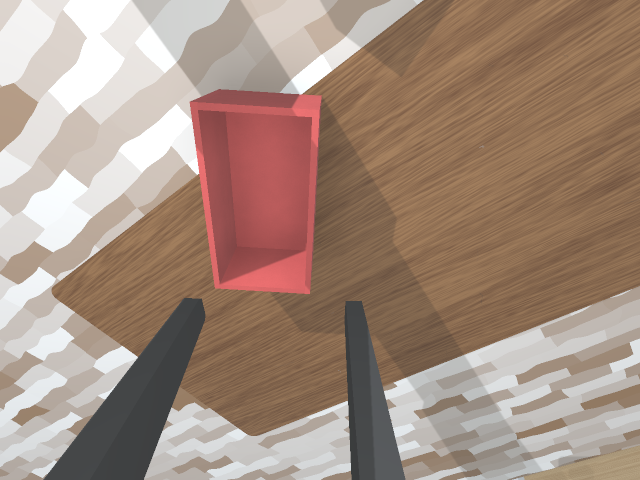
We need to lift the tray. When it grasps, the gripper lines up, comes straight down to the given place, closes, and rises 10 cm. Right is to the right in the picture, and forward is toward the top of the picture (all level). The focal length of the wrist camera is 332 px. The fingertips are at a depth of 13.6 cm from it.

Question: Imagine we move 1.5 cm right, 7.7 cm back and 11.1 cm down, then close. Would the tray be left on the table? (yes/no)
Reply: yes

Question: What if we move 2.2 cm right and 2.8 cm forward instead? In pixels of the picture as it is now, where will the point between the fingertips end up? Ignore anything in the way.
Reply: [329, 251]

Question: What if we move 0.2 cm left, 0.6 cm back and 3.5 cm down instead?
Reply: [281, 268]
